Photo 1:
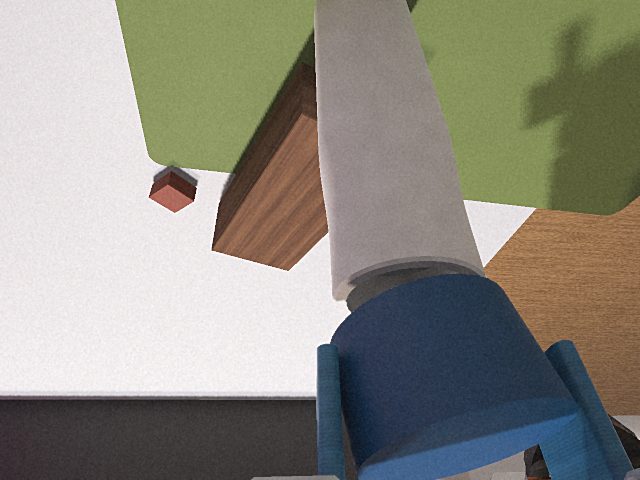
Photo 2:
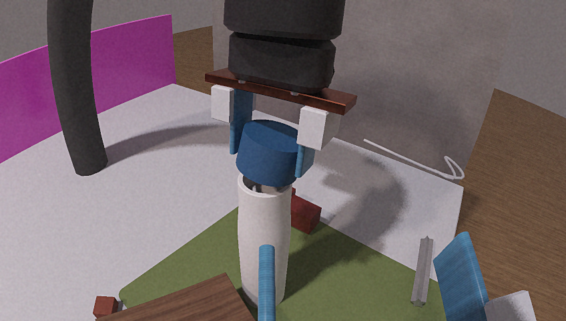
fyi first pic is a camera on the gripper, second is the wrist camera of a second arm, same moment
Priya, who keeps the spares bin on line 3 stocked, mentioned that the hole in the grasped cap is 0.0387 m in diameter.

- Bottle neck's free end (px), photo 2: x=265, y=178
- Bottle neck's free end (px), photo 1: x=408, y=299
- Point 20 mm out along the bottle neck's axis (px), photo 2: x=265, y=154
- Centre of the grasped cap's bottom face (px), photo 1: x=417, y=331

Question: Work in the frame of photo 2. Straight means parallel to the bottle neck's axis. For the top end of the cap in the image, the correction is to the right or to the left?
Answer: left

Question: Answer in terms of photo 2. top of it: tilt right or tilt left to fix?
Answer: left
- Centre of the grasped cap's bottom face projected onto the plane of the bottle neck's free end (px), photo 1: x=411, y=297
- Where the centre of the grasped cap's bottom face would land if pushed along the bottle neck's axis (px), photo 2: x=266, y=178

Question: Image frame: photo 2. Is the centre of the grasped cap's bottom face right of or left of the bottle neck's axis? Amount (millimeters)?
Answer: Right, 0.9 mm

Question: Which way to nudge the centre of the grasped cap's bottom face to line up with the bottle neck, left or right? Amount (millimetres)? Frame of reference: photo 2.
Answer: Left, 0.9 mm
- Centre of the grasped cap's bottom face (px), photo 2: x=266, y=167
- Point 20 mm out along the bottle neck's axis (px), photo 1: x=422, y=382

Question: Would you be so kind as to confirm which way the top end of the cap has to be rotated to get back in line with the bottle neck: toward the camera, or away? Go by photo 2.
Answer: Toward

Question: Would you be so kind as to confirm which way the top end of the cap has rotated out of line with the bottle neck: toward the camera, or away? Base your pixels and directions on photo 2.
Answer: Away
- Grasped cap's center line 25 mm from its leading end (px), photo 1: x=464, y=445
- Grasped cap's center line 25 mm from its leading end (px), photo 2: x=276, y=135

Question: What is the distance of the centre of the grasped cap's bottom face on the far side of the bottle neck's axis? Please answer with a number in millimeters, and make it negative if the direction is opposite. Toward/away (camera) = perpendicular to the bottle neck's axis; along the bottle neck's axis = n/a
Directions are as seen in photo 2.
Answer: 0.5

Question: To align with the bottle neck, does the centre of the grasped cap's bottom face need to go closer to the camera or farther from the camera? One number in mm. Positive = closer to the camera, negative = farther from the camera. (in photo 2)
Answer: 0.5
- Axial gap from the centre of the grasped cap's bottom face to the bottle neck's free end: 8.9 mm

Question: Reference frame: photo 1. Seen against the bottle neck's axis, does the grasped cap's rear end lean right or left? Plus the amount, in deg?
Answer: Right, 11°

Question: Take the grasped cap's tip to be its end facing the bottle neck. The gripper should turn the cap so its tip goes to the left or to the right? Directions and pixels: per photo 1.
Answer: So the tip goes to the right.

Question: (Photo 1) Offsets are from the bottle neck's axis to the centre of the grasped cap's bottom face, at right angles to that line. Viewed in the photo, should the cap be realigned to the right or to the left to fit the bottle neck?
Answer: Left

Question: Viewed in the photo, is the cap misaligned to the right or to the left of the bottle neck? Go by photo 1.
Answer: Right
